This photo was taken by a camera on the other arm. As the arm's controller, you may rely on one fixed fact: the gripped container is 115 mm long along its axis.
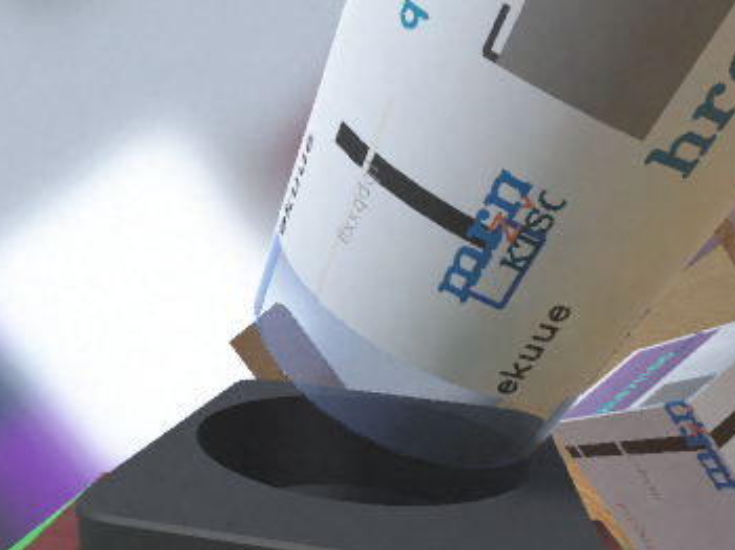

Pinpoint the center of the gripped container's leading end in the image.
[403, 358]
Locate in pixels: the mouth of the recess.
[364, 438]
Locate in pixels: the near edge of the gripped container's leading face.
[376, 444]
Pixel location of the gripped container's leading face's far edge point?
[423, 296]
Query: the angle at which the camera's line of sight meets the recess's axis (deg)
72°
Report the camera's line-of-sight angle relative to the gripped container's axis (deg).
60°
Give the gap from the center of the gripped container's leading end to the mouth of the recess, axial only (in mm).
13 mm
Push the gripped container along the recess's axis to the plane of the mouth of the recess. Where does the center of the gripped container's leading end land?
[394, 432]
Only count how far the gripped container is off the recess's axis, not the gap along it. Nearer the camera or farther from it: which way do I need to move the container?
Nearer the camera.
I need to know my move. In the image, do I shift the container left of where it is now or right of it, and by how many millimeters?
Left of it, 5 mm
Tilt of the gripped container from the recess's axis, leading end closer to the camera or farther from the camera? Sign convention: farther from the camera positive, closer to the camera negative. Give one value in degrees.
21
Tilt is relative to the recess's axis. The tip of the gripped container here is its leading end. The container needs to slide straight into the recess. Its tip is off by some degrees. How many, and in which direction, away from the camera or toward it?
21 degrees, away from the camera.
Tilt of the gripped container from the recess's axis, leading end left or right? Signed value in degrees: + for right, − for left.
-18
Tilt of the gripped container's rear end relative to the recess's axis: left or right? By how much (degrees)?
Right, 18°
